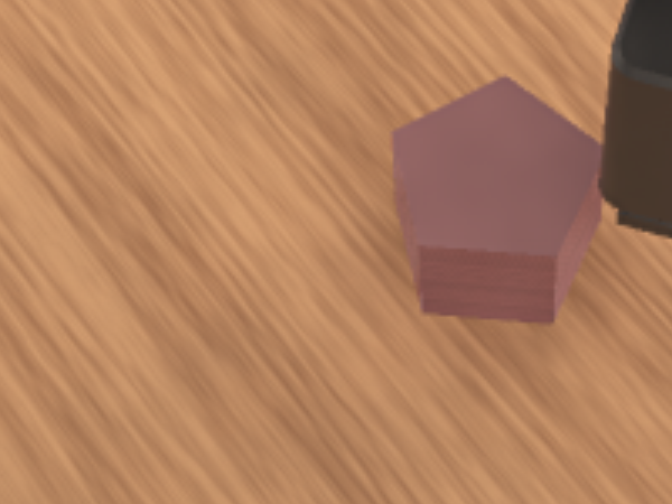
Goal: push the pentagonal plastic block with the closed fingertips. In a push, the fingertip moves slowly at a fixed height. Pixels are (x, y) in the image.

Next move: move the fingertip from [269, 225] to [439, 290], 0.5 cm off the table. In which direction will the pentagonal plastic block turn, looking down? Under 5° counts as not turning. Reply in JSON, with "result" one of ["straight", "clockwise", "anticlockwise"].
{"result": "anticlockwise"}
